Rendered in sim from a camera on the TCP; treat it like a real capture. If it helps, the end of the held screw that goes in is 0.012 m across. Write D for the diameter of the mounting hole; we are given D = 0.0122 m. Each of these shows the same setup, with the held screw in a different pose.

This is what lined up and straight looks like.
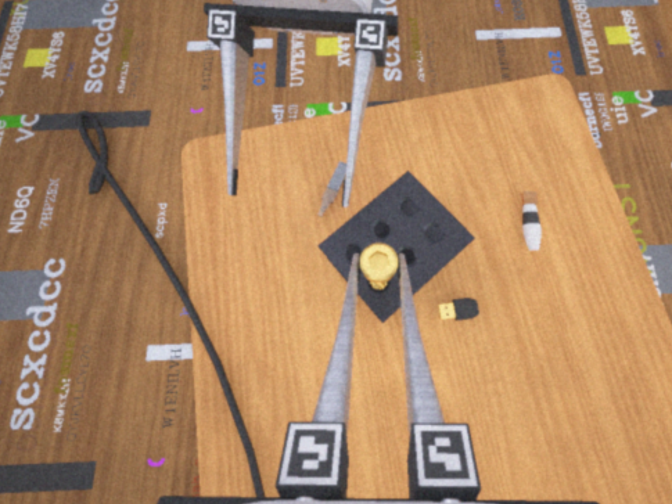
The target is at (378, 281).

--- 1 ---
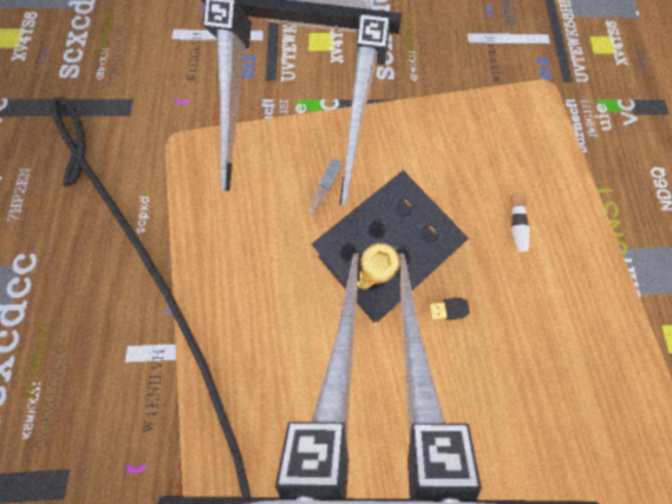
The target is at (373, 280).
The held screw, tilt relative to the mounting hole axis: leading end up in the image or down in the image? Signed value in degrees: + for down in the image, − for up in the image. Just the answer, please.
0
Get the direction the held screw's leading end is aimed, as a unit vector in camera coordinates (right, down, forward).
[-0.14, 0.27, 0.95]

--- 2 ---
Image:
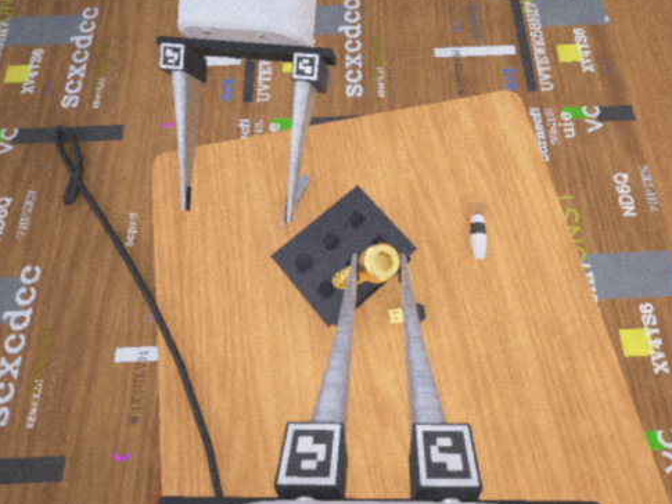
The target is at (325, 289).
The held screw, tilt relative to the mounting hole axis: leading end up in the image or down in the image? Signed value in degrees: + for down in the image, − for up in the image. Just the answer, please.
0
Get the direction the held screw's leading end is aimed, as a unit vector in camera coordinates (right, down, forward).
[-0.35, 0.26, 0.90]

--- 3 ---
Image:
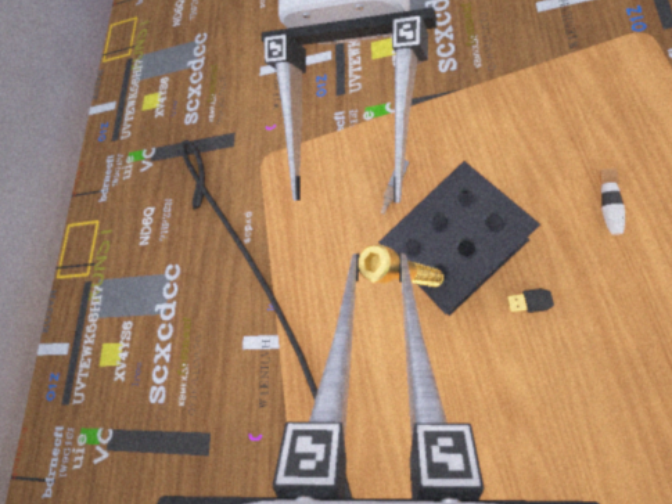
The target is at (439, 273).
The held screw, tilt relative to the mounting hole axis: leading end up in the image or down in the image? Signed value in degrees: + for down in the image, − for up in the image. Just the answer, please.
0
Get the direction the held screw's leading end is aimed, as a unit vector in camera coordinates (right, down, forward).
[0.52, 0.22, 0.82]

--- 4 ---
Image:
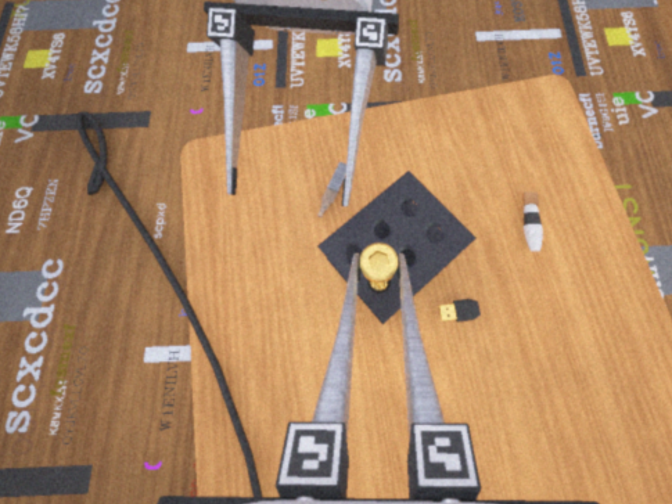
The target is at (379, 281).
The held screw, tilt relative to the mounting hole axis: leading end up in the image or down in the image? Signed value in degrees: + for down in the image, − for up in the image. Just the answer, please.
0
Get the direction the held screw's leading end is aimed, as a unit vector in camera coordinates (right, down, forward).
[0.01, 0.28, 0.96]

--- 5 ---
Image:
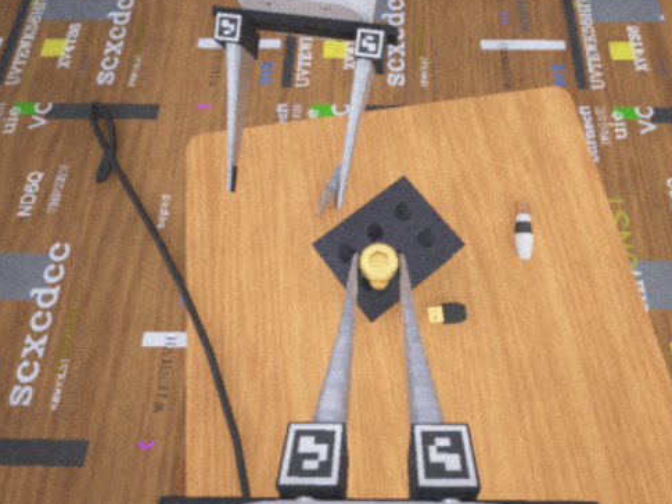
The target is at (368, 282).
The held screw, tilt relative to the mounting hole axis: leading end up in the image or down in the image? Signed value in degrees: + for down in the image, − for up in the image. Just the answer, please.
0
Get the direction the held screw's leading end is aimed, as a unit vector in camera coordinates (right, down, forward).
[0.01, 0.28, 0.96]

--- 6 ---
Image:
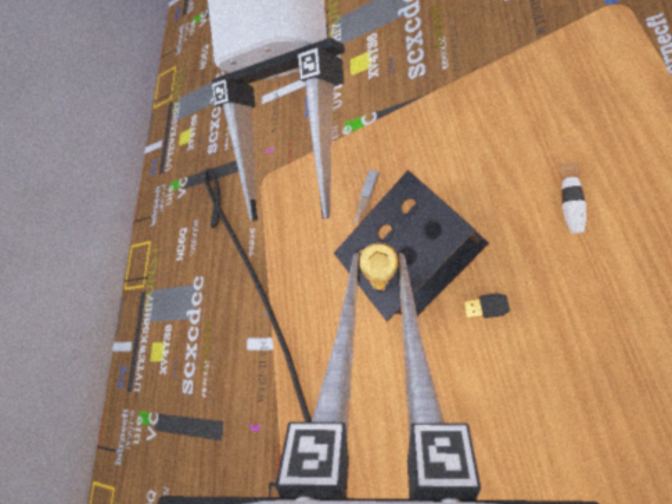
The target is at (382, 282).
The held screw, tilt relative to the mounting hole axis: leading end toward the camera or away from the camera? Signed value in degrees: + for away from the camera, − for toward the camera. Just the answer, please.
27
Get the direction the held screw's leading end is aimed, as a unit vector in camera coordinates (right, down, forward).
[0.01, 0.28, 0.96]

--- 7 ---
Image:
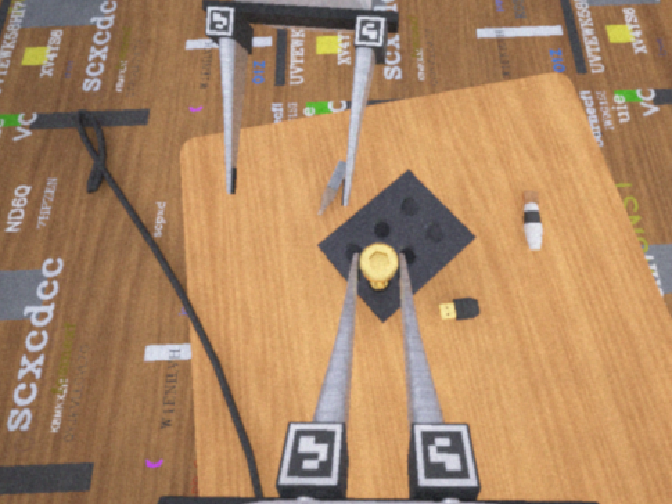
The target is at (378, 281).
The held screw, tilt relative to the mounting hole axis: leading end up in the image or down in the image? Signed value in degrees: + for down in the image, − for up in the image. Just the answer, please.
0
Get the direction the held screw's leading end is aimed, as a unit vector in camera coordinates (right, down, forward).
[0.01, 0.28, 0.96]
